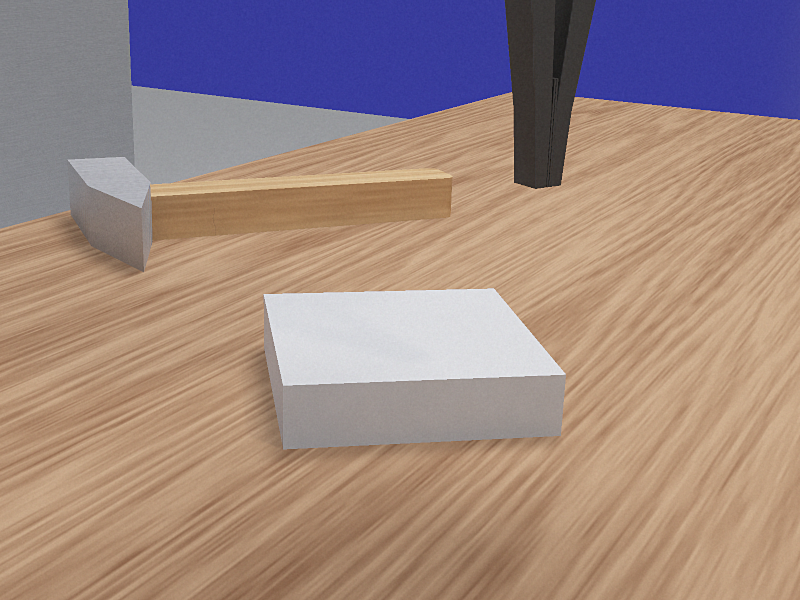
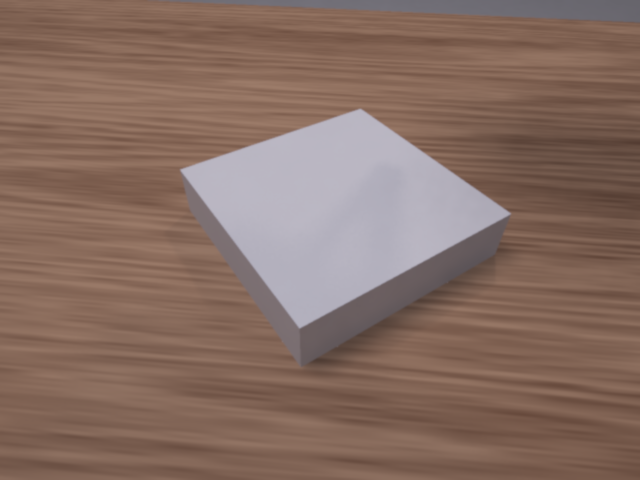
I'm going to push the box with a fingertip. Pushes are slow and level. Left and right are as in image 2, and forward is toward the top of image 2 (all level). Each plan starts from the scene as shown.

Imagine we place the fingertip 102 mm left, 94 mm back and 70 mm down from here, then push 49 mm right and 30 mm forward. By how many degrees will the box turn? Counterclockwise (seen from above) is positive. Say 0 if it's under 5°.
0

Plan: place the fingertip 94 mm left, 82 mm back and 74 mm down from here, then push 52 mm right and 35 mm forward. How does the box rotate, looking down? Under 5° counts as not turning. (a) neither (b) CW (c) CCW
b

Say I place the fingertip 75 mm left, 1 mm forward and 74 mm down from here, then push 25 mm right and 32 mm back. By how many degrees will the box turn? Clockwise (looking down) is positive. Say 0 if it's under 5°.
0

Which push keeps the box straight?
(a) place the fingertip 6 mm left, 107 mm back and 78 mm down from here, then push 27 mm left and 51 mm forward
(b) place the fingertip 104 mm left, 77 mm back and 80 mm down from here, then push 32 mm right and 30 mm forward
(a)

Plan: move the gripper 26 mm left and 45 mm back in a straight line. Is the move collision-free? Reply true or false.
true

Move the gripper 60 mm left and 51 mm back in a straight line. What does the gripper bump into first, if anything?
Nothing

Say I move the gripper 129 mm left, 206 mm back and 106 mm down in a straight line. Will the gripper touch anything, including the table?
Yes.

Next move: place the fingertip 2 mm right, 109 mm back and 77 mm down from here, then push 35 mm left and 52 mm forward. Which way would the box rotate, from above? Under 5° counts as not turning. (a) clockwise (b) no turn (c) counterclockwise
b

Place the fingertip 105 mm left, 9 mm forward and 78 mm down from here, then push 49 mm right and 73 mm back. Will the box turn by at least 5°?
Yes

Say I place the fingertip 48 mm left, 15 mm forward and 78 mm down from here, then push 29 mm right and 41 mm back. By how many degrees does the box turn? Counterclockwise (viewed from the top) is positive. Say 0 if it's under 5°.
-22

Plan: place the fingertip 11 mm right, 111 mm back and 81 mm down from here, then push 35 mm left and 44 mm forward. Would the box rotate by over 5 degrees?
No.

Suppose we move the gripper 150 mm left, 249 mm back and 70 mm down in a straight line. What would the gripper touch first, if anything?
The hammer
